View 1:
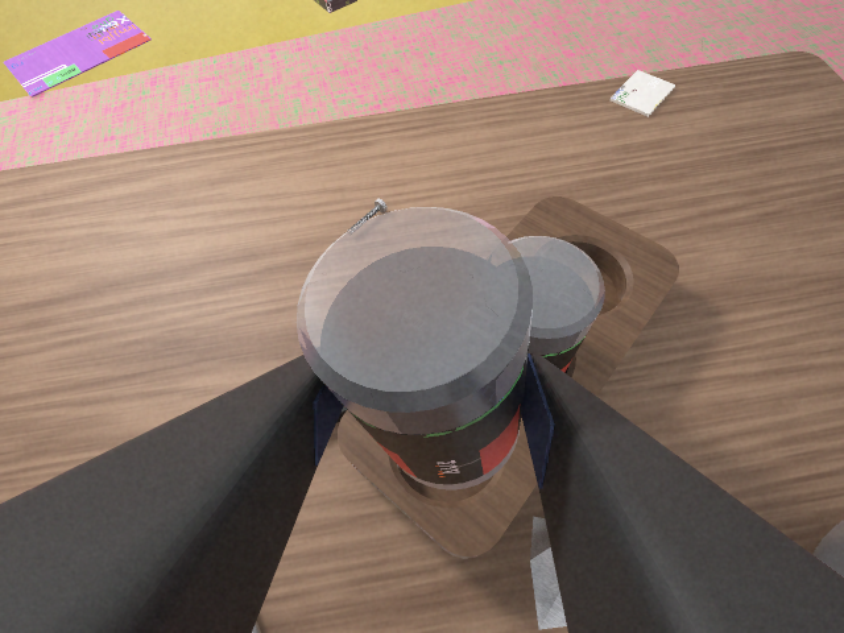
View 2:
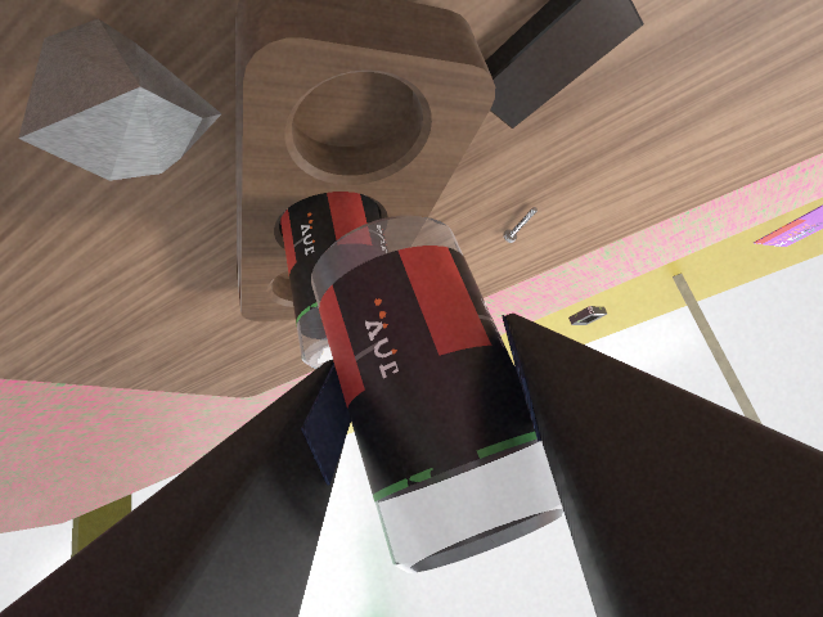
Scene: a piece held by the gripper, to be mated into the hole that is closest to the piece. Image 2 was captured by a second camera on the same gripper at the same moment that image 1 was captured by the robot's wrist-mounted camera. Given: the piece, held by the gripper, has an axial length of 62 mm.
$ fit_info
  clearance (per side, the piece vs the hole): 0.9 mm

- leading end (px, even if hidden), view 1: [451, 420]
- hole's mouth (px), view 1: [447, 443]
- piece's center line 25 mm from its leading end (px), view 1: [439, 384]
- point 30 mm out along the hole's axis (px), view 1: [446, 417]
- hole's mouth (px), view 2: [360, 135]
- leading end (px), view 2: [382, 258]
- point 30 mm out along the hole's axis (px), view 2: [383, 225]
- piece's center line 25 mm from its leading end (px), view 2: [418, 354]
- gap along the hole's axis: 41 mm
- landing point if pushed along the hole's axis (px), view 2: [350, 128]
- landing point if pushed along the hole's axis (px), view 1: [450, 455]
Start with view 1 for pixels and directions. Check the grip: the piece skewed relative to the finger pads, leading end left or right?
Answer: right
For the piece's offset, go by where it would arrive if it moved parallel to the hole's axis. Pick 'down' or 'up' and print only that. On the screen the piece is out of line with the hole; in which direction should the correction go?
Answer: up
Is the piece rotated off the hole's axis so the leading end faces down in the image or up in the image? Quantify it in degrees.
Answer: 1° down
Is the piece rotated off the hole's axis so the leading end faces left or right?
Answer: right
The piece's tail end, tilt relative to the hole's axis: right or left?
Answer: left
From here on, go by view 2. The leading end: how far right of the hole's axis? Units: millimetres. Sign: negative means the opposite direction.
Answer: -2
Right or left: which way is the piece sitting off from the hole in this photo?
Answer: left
